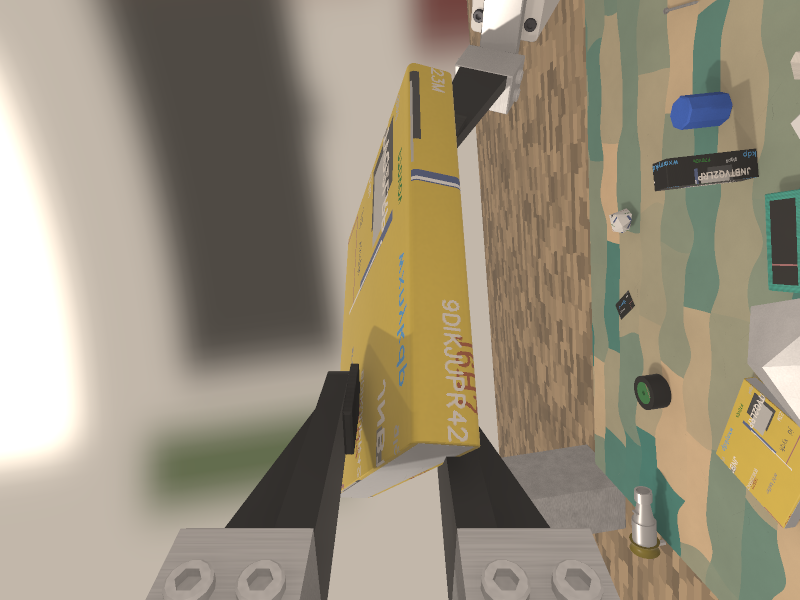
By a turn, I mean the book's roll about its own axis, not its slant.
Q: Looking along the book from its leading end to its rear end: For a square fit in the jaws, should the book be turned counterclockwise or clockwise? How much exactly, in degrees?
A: 16° clockwise
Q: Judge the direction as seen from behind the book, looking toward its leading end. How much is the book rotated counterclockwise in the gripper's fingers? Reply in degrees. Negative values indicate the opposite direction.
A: -16
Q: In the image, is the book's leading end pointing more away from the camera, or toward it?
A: Away
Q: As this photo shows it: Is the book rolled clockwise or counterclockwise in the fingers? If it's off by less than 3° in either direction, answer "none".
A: Clockwise
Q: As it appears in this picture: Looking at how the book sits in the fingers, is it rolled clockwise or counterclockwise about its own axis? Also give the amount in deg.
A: 16° clockwise
